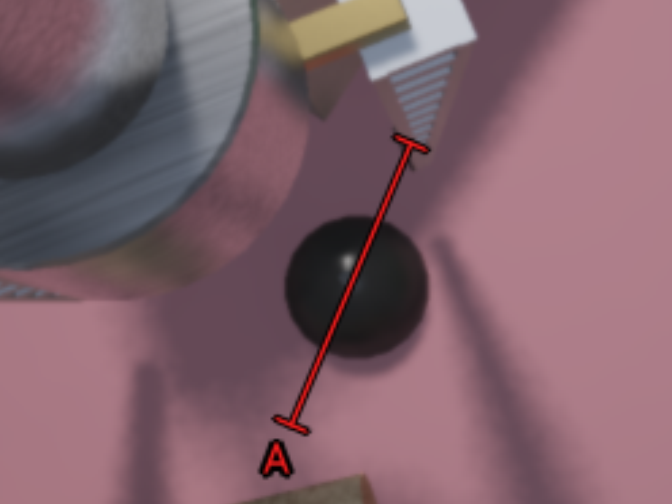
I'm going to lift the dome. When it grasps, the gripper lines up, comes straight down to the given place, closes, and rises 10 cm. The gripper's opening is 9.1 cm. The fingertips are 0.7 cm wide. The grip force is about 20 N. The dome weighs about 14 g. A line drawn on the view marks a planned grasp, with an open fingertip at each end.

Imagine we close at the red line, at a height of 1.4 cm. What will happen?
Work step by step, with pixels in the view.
Open fingertips: [291, 425] and [411, 143]
Way in: clear.
The fingers overlap it by 0.8 cm from their tips.
They meet a corner or a slope.
That's too steep for friction to hold.
Answer: It slips out of the fingers as they lift.
